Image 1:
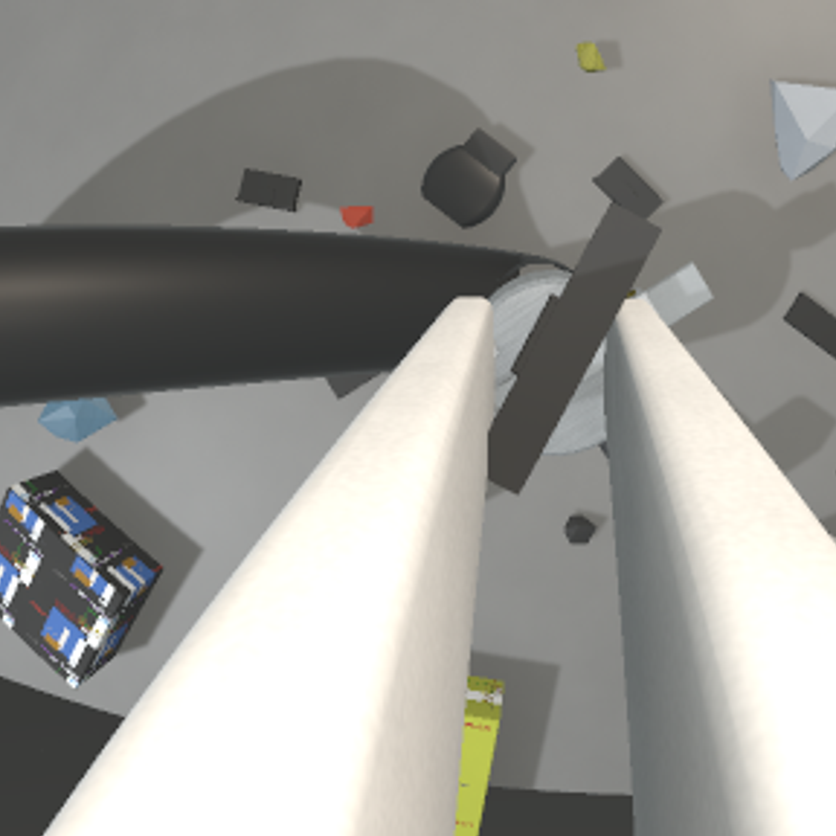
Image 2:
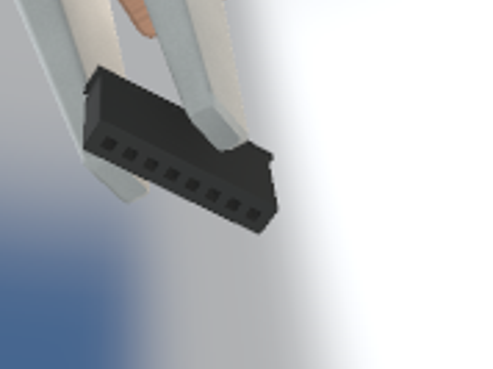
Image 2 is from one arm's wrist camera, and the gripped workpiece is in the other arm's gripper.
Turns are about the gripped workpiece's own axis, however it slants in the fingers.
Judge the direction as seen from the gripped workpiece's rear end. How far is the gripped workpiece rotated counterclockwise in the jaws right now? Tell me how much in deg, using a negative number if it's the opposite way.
-27.7
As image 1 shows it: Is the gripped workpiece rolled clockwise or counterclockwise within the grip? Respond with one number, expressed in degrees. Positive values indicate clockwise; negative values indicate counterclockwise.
+27.7
